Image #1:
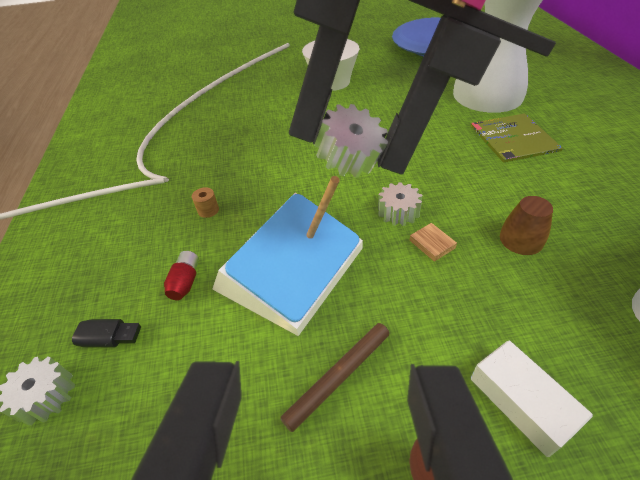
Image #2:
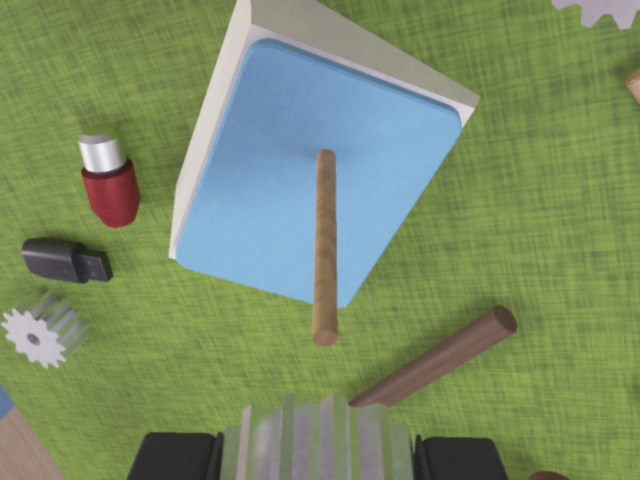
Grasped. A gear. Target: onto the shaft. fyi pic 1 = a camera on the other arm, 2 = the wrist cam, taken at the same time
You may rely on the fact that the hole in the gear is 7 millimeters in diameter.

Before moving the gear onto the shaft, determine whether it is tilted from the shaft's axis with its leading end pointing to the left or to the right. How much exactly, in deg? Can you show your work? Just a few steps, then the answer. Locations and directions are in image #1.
Leading end at (345, 151)
10 mm back along its center line: (352, 137)
If it were straight, that would be at (352, 137)
The difference has a component of 0.2 px to the right
At about 2.07 px/mm, that's 0.2 / 2.07 = 0.1 mm
Its tail end leans asin(0.1 / 10) = 1° that way, so its leading end points to the left
So: Left, 1°

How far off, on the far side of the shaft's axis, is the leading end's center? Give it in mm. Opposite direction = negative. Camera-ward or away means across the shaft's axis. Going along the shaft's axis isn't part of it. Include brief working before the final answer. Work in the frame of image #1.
Image #1: leading end at (345, 151), shaft at (335, 179)
Image #2: leading end at (318, 444), shaft at (325, 338)
Let g be the gap along the axis, d the offset away from image #1's camera, and s the offset to the right in image #1
s ≈ -1.0 mm
In image #1 it looks 14.9 mm out along the axis: 0.68 g + 0.74 d = 14.9
In image #2 it looks 18.2 mm out along the axis: 0.78 g - 0.62 d + 0.09 s = 18.2
Solving: g = 22.8 mm, d = -0.8 mm
So: -0.8

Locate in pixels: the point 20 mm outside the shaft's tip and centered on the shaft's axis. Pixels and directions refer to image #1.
(346, 155)

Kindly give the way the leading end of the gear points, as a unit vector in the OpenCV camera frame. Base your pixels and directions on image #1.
[-0.27, 0.48, 0.84]

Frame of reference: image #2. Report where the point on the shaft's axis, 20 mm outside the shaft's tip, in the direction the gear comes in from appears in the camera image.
(324, 428)

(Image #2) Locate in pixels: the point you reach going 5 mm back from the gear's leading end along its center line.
(317, 471)

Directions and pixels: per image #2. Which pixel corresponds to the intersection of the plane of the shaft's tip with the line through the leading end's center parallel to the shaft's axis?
(319, 340)

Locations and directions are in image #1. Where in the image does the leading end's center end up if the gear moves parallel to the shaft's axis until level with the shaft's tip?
(333, 179)
